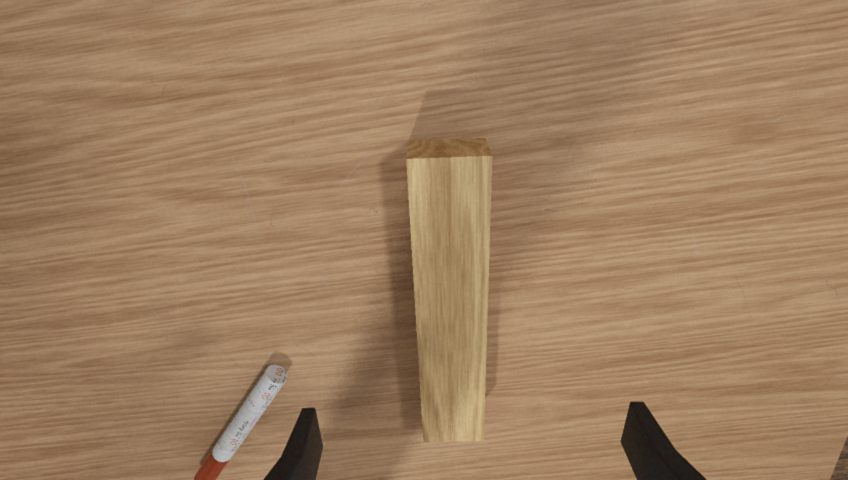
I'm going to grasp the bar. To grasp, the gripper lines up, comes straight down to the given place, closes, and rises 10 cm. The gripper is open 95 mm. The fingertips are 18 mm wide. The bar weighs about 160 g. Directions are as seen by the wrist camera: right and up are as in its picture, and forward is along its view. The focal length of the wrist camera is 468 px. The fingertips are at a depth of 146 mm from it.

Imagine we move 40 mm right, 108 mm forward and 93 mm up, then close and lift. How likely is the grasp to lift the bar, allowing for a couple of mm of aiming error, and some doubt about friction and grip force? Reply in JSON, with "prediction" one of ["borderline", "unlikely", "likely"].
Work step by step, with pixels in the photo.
Open fingertips: (438, 177) and (614, 172)
Their height above the table: 13 mm
Way in: a finger hits the bar at (431, 173).
Answer: {"prediction": "unlikely"}

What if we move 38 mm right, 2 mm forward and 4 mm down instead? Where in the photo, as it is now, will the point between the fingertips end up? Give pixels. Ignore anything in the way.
(591, 437)

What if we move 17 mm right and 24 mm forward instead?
(512, 399)

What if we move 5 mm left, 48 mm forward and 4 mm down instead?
(446, 389)

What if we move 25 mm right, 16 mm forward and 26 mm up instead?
(538, 331)

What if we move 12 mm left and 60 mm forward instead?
(430, 371)

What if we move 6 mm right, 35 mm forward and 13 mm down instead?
(478, 422)
